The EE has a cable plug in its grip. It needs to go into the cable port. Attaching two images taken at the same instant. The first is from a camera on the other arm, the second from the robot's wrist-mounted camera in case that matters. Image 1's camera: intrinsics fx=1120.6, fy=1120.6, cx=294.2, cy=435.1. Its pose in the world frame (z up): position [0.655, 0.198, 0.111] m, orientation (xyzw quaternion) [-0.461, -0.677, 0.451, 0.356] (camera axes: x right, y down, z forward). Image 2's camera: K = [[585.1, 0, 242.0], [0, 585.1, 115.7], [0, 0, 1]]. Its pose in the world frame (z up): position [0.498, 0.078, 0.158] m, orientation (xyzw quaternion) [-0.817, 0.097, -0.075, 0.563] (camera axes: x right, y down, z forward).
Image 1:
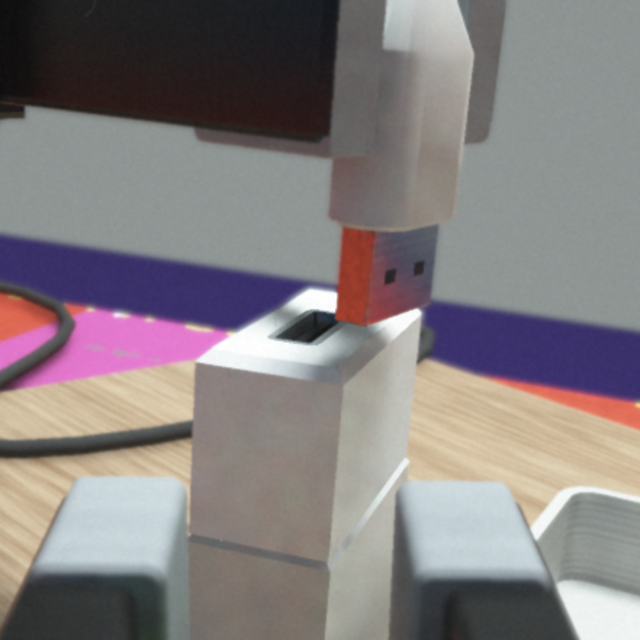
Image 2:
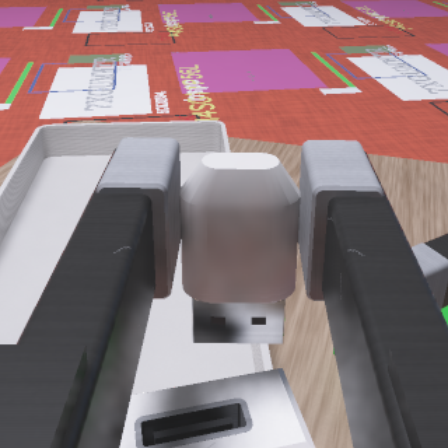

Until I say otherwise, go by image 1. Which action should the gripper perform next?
Twist the cable plug 14° anticlockwise, as seen from its upper end. Move the cable plug 9.3 mm to the left and 13.9 mm away from the viewer. Then slide it straight in.
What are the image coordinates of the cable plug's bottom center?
(384, 312)
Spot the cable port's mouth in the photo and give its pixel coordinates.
(312, 326)
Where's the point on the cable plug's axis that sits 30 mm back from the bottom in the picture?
(408, 62)
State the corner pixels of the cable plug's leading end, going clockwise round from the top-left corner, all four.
(333, 320), (400, 298), (431, 304), (366, 328)
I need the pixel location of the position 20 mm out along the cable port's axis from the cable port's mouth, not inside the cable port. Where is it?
(323, 181)
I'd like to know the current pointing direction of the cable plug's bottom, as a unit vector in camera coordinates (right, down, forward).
[-0.07, 0.94, 0.34]
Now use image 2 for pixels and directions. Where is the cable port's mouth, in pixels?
(193, 424)
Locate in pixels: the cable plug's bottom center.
(238, 335)
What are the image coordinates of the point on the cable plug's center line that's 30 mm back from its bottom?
(240, 198)
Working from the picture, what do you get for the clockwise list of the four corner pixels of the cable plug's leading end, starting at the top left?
(194, 327), (282, 328), (283, 344), (192, 343)
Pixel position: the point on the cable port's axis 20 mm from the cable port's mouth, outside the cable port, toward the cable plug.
(191, 331)
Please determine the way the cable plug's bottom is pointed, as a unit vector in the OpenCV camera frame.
[-0.01, 0.93, 0.36]
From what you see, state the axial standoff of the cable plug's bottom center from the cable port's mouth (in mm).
6.1 mm
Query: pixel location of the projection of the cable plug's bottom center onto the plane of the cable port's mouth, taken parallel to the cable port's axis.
(237, 360)
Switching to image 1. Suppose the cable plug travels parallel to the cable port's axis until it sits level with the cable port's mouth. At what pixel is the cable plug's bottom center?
(379, 358)
